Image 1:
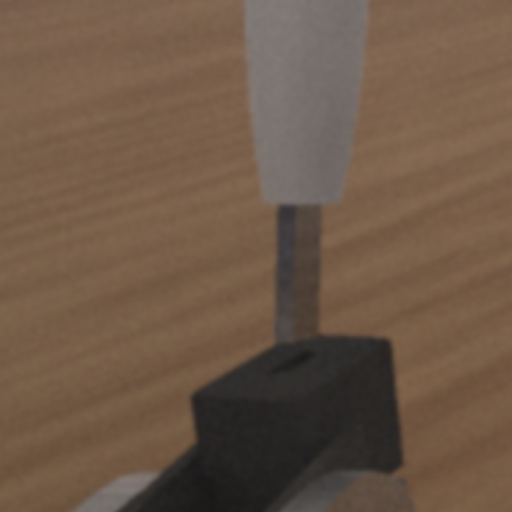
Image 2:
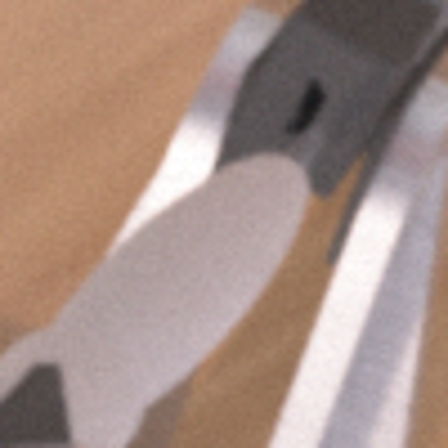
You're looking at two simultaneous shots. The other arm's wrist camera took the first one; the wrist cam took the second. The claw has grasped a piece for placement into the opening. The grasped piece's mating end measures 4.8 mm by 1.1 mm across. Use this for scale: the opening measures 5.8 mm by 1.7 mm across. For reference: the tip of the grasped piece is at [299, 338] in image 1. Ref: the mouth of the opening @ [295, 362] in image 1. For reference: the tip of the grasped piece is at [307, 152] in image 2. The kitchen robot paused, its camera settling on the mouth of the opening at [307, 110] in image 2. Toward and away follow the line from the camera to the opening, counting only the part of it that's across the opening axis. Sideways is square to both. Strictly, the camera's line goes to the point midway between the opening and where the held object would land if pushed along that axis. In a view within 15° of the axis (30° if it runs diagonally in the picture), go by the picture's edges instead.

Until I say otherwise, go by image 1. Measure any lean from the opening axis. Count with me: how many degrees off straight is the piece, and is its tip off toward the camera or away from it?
10 degrees, toward the camera.
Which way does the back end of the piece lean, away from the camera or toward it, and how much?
Away from the camera, 10 degrees.
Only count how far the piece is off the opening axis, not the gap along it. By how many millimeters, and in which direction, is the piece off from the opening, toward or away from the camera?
2.4 mm toward the camera
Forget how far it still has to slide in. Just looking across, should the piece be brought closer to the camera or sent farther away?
farther away
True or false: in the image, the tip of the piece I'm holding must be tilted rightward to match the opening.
True
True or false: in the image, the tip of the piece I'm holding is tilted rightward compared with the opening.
False
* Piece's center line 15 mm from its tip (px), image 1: [303, 157]
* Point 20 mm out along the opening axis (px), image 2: [210, 226]
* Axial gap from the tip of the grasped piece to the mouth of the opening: 2.8 mm
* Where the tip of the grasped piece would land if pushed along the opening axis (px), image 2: [320, 137]
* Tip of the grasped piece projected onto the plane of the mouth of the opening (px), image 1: [303, 370]
